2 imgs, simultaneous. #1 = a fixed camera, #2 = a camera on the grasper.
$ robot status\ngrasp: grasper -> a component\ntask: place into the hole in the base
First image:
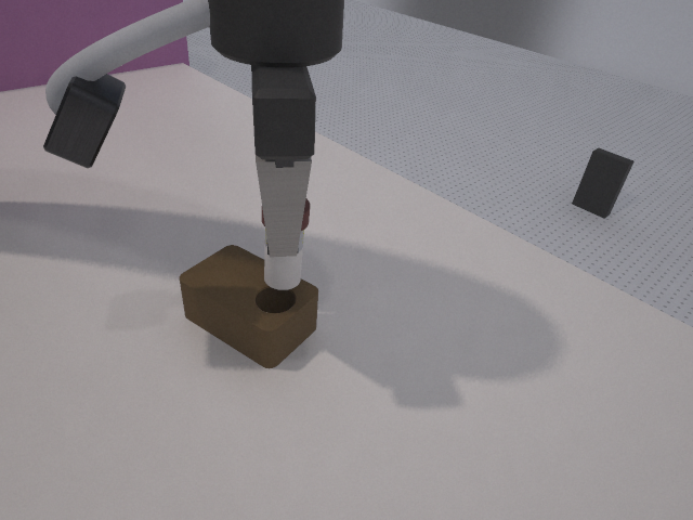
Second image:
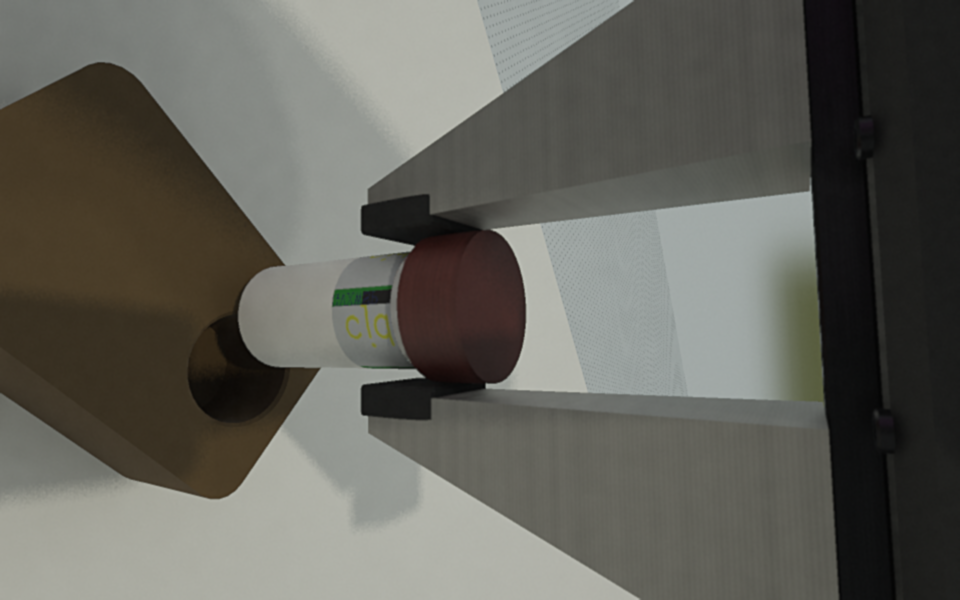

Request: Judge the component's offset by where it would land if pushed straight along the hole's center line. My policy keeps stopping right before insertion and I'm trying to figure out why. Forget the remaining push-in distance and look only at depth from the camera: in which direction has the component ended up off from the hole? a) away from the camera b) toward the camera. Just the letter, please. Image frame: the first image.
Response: a
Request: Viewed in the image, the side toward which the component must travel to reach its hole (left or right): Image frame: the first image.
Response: Left
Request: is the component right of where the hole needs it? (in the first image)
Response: yes
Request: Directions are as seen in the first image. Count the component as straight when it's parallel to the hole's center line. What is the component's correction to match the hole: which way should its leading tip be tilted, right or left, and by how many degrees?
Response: Right, 2.1 degrees
